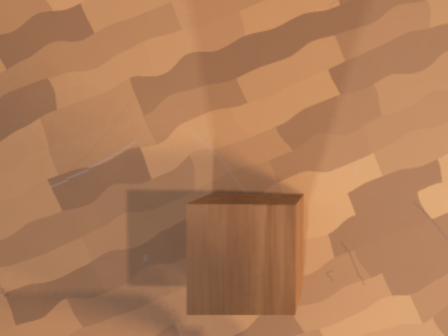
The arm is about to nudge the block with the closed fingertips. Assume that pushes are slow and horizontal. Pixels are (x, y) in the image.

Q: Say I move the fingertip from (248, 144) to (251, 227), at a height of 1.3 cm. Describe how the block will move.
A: It slides along with almost no turn.
